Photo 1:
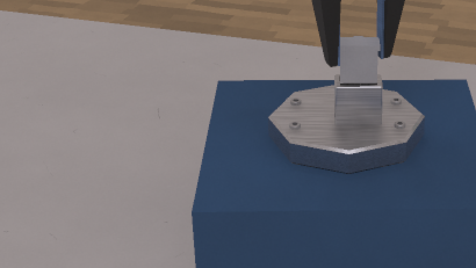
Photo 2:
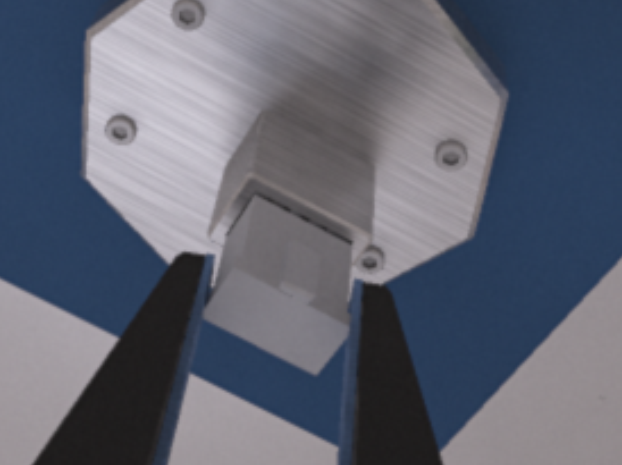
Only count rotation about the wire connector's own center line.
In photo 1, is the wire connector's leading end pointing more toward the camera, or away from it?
away
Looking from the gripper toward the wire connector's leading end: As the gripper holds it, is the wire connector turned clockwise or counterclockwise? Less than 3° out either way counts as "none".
clockwise
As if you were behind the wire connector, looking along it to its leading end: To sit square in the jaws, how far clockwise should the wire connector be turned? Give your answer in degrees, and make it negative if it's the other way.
-22.0
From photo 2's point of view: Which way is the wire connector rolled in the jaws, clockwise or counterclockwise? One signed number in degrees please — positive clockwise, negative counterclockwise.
22.0
